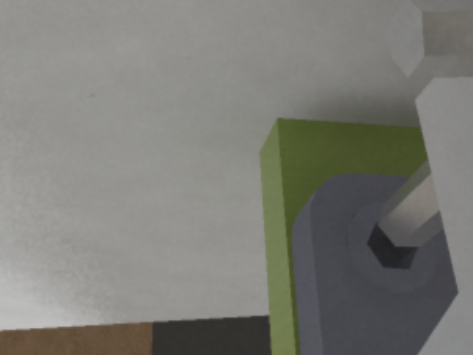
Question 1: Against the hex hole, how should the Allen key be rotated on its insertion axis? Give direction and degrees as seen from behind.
Clockwise 5°

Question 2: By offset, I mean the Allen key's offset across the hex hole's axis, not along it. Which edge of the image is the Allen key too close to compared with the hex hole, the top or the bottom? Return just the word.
top

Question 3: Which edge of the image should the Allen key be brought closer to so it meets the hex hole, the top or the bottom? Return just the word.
bottom

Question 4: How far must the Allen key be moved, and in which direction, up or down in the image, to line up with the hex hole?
1.4 mm down

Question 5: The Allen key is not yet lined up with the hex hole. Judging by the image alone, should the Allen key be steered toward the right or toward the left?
Toward the right
